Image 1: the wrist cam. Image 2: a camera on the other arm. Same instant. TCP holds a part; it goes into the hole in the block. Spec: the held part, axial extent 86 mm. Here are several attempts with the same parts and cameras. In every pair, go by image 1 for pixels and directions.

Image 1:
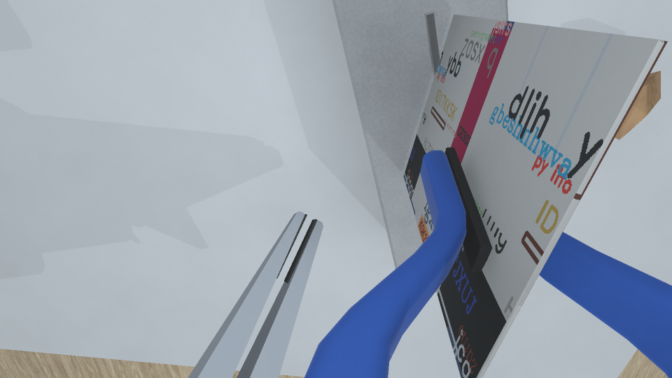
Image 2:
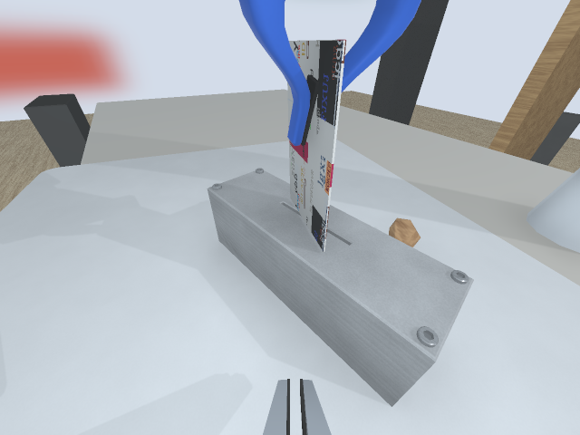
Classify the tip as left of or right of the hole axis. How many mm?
Left, 5 mm
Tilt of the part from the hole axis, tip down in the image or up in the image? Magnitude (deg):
Down, 1°
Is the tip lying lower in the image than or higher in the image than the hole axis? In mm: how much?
0 mm
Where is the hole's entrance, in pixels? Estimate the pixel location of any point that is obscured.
[442, 102]
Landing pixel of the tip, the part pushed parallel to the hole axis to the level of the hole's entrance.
[426, 102]
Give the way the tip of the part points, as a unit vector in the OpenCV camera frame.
[0.04, -0.44, 0.90]
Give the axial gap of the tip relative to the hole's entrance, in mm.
1 mm

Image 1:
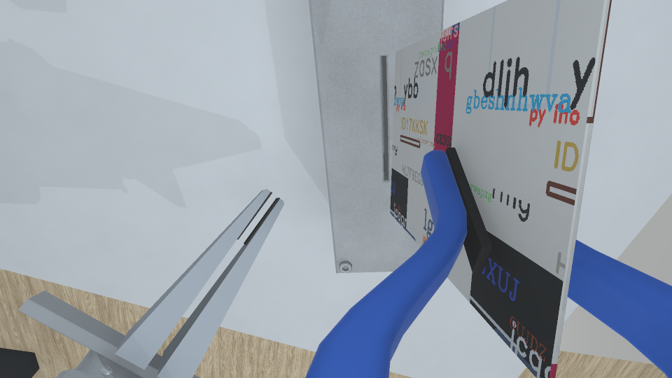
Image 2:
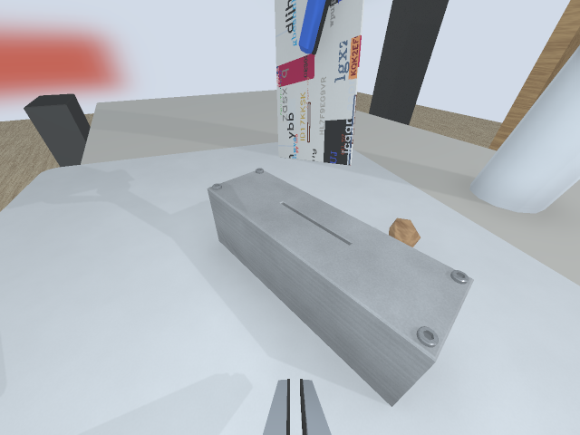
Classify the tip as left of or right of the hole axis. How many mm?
Right, 2 mm
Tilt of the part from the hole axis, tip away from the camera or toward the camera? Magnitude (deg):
Away, 11°
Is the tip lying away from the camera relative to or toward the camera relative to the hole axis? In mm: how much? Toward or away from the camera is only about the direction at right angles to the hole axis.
Toward, 7 mm
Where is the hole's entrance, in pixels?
[385, 123]
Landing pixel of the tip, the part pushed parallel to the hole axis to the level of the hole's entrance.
[386, 107]
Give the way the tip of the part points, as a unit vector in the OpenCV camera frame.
[-0.12, -0.22, 0.97]
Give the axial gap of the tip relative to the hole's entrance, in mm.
36 mm
